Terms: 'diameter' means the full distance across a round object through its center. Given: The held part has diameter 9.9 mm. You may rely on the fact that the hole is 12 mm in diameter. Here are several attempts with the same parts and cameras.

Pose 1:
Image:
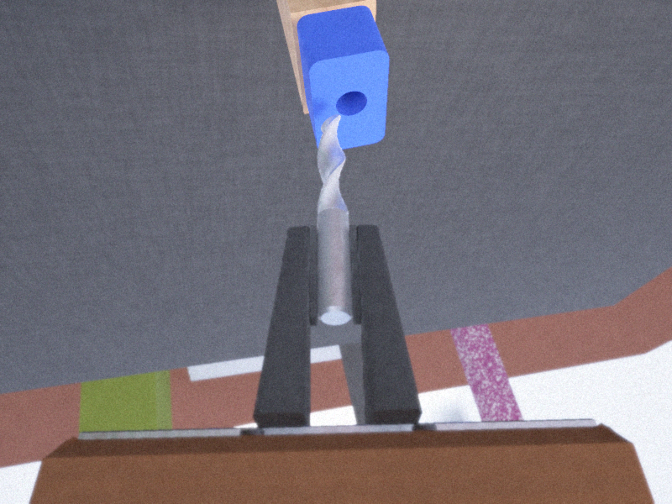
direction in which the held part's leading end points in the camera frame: [-0.02, -0.81, 0.58]

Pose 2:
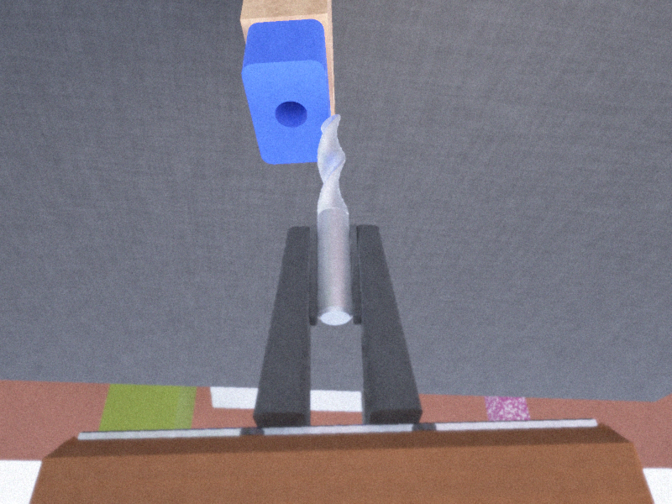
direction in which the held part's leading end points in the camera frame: [-0.02, -0.81, 0.58]

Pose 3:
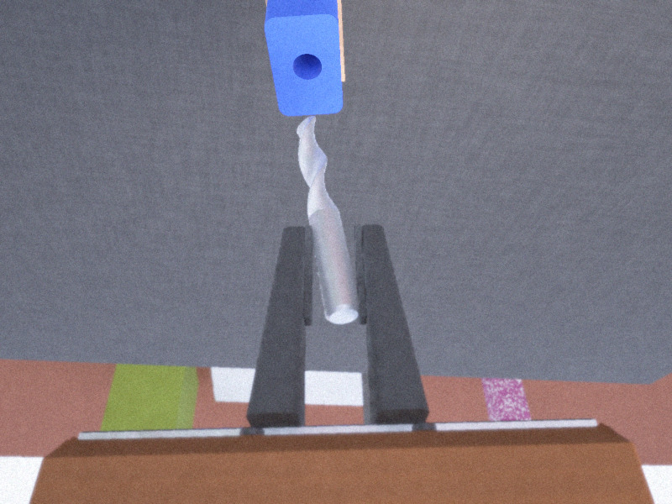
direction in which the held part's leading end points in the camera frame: [-0.16, -0.80, 0.58]

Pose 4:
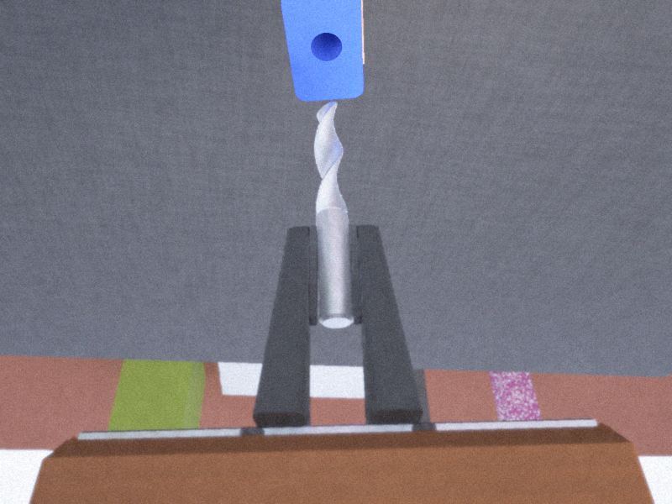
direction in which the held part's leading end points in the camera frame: [-0.04, -0.88, 0.48]

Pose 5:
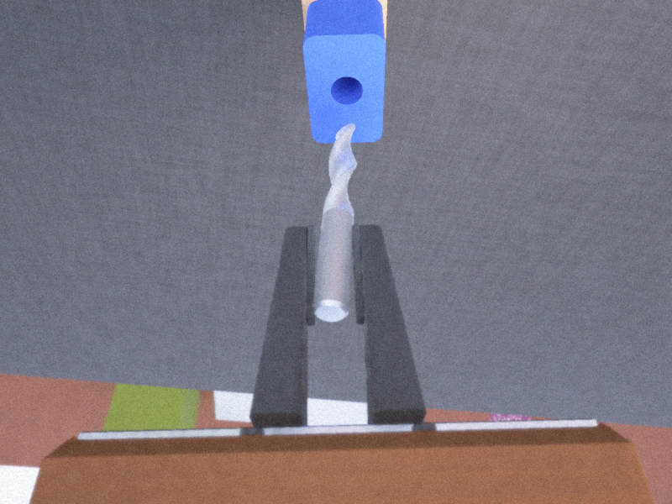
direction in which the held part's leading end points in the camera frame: [0.06, -0.76, 0.64]

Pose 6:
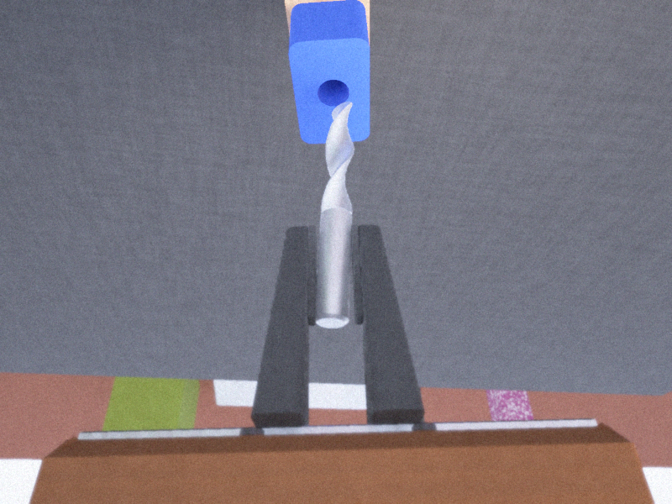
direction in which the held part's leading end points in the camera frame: [0.04, -0.88, 0.48]

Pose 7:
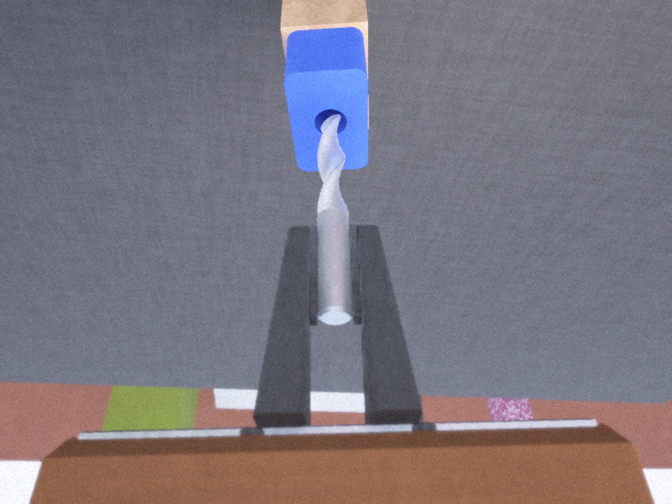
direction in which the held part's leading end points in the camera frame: [-0.02, -0.81, 0.58]

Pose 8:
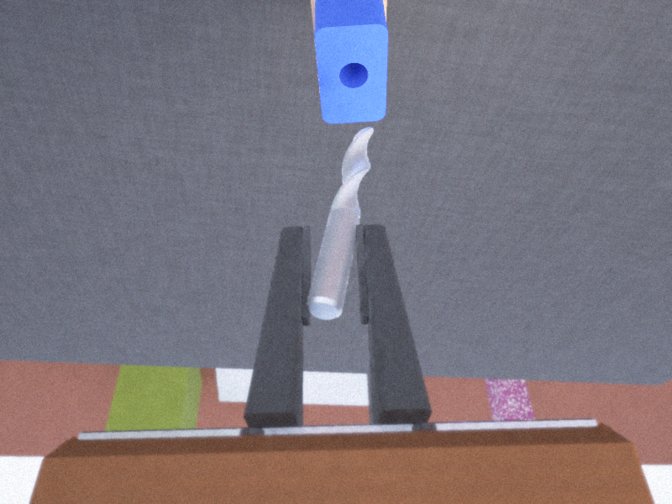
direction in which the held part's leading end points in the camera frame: [0.17, -0.74, 0.65]
